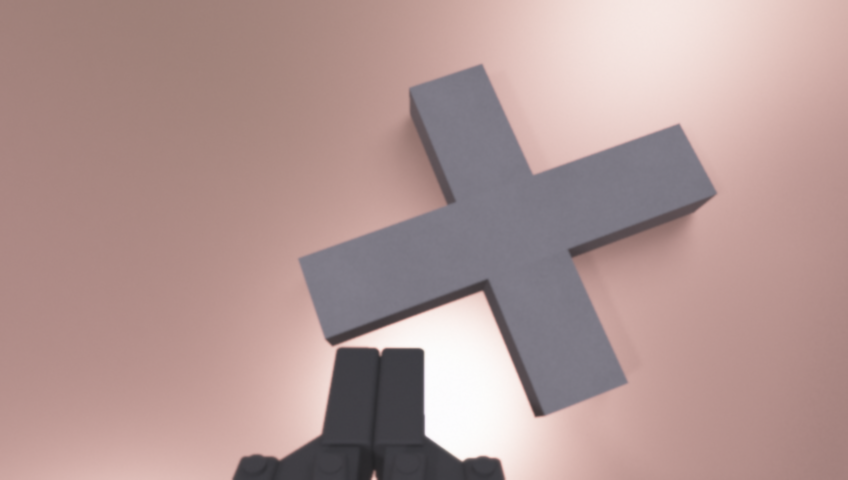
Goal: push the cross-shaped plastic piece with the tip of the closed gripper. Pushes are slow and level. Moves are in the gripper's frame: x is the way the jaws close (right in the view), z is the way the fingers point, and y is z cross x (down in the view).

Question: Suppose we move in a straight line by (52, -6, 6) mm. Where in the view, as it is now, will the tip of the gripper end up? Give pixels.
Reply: (584, 332)

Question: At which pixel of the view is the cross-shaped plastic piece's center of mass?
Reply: (507, 234)

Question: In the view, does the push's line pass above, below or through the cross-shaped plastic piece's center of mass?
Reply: Below it

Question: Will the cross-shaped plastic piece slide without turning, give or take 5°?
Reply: No.
